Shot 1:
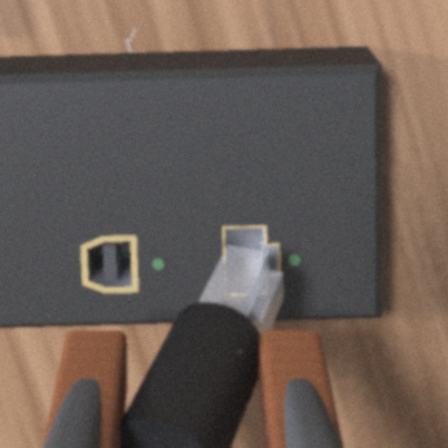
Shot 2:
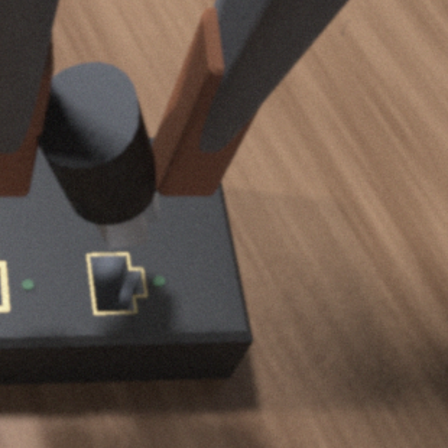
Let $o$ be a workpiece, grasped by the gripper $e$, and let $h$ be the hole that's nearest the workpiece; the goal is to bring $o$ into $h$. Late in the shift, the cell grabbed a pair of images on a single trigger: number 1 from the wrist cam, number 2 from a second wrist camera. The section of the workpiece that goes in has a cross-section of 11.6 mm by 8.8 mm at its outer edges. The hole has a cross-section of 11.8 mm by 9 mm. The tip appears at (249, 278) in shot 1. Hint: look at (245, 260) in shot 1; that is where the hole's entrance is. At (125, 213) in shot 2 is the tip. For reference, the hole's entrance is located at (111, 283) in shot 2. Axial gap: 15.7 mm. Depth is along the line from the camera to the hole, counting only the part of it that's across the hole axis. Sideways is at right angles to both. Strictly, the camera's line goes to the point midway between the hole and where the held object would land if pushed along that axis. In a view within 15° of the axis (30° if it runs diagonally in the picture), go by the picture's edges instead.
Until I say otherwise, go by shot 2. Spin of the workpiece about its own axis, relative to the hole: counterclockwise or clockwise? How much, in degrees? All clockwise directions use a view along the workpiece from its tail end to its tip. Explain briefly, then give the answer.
Across its tip, its midline runs from (99, 217) to (152, 209)
Matched to the hole, that would run from (99, 218) to (152, 208)
So it's rolled about 2° clockwise
Answer: clockwise, 2 degrees
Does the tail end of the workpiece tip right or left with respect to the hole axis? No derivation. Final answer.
left
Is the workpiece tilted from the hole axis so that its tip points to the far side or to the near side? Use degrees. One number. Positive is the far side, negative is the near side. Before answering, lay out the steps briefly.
Tip at (125, 213)
30 mm back along its center line: (95, 140)
If it were straight, that would be at (166, 85)
The difference has a component of 57.7 px to the near side
At about 5.62 px/mm, that's 57.7 / 5.62 = 10.3 mm
Its tail end leans asin(10.3 / 30) = 20° that way, so its tip points to the far side
Answer: 20
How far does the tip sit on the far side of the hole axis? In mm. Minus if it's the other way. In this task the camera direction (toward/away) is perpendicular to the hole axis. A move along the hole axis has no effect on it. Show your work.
Shot 2: tip at (125, 213), hole at (111, 283)
Shot 1: tip at (249, 278), hole at (245, 260)
Let g be the gap along the axis, d the offset away from shot 2's camera, and s the offset to the right in shot 2
s ≈ -1.4 mm
In shot 2 it looks 11.6 mm out along the axis: 0.55 g + 0.84 d + 0.01 s = 11.6
In shot 1 it looks 2.7 mm out along the axis: 0.39 g - 0.82 d + 0.42 s = 2.7
Solving: g = 15.8 mm, d = 3.5 mm
Answer: 3.5
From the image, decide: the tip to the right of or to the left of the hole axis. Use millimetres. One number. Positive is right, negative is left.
-1.4
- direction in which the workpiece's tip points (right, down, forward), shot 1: [0.33, -0.38, 0.87]
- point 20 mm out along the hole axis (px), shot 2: (133, 217)
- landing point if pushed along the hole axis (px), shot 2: (109, 265)
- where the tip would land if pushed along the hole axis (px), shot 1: (244, 239)
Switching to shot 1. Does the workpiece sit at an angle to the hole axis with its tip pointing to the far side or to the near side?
near side
